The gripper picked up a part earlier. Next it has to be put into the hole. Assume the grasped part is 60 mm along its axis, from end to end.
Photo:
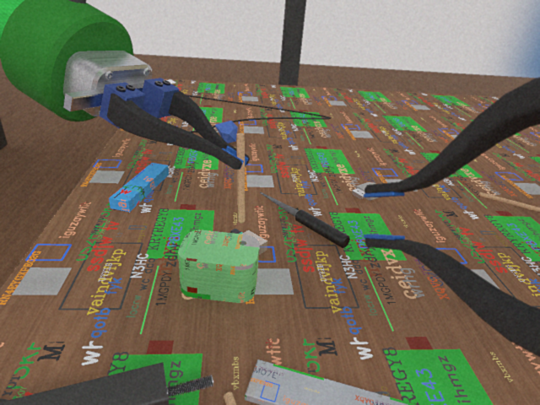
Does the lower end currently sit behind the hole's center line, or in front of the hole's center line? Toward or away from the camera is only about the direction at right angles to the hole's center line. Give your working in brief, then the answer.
Lower end at (241, 222), hole at (242, 243)
Gap along the axis ≈ 14.8 mm
Pushed straight in, it lands at (240, 240)
Its miss has a component of 2.2 px away from the viewer
Scale that way ≈ 0.88 px/mm
Offset = 2.2 / 0.88 = 2.5 mm
Final answer: Behind
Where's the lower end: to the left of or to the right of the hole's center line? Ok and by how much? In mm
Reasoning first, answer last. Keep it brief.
Lower end at (241, 222), hole at (242, 243)
Gap along the axis ≈ 14.8 mm
Pushed straight in, it lands at (240, 240)
Its miss has a component of 2.2 px to the left
Scale that way ≈ 1.48 px/mm
Offset = 2.2 / 1.48 = 1.5 mm
Final answer: 1.5 mm left
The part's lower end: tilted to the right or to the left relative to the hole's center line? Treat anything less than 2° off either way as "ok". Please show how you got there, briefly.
Lower end at (241, 222)
50 mm back along its center line: (240, 149)
If it were straight, that would be at (244, 152)
The difference has a component of 4.1 px to the left
At about 1.67 px/mm, that's 4.1 / 1.67 = 2.5 mm
Its top leans asin(2.5 / 50) = 3° that way, so its lower end points to the right
Final answer: Right
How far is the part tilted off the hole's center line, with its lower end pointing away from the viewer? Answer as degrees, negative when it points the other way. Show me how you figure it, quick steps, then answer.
If it were straight, the part would be seen about 57° from end-on
It's seen about 62° from end-on
Its top leans 62 - 57 = 5° away from the viewer, so its lower end points toward the viewer
Final answer: -5
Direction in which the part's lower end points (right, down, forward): [-0.02, 0.91, 0.42]
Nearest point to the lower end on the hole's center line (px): (243, 224)
